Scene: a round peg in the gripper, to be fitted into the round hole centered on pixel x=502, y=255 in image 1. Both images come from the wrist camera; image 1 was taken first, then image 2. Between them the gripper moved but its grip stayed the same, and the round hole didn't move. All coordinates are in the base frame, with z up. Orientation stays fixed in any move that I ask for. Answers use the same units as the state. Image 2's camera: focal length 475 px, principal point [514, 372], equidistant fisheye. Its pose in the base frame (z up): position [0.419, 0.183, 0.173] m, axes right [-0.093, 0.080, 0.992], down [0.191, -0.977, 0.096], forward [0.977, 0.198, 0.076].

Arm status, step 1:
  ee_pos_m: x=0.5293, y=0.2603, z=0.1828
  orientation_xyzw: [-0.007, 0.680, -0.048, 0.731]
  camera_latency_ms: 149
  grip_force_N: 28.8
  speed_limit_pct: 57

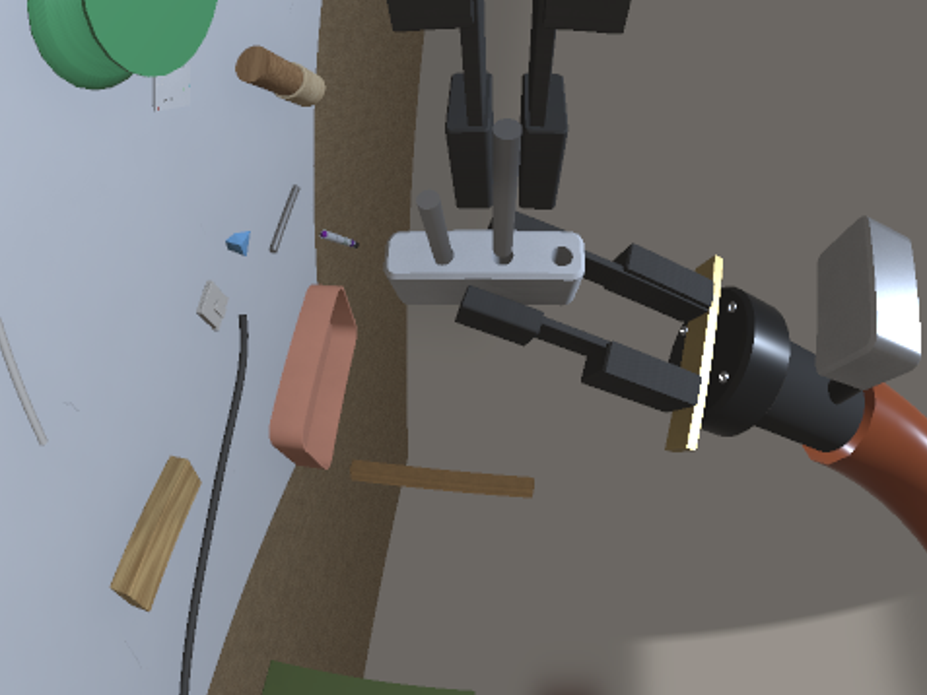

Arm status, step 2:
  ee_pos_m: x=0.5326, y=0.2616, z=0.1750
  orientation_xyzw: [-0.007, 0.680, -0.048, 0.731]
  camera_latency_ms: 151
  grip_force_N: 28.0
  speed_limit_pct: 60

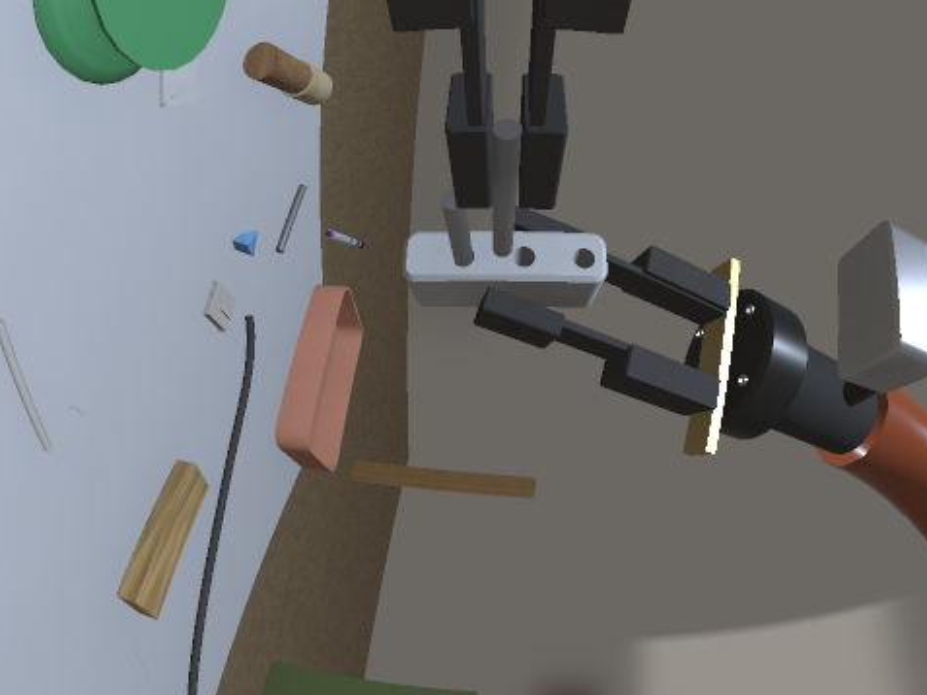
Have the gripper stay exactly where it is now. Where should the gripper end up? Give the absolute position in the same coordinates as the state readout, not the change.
x=0.5326, y=0.2616, z=0.1750
